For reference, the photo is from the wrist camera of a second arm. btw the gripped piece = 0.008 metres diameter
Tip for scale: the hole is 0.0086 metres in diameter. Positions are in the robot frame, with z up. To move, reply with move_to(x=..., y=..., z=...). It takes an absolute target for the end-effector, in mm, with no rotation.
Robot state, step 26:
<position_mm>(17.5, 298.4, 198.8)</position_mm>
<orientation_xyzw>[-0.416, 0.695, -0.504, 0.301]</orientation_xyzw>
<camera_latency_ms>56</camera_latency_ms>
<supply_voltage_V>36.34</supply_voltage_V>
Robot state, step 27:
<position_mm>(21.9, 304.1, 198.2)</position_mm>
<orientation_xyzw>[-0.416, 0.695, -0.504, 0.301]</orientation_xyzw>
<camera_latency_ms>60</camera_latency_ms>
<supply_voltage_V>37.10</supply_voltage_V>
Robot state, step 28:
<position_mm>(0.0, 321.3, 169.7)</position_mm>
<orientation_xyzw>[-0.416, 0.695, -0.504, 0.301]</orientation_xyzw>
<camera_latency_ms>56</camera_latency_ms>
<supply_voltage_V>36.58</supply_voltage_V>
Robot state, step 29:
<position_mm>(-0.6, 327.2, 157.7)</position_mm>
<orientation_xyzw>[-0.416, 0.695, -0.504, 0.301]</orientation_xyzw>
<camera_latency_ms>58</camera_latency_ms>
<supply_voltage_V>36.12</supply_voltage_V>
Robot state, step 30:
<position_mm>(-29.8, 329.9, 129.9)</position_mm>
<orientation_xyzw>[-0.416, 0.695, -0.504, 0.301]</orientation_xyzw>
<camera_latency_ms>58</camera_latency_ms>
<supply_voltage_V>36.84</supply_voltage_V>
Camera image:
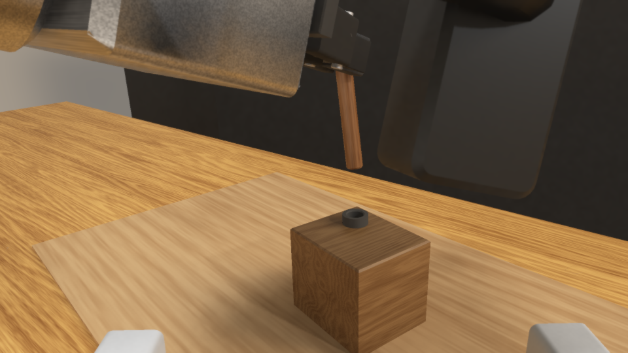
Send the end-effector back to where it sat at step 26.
move_to(x=17.5, y=298.4, z=198.8)

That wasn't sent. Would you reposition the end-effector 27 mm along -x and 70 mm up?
move_to(x=-56.8, y=329.9, z=199.9)
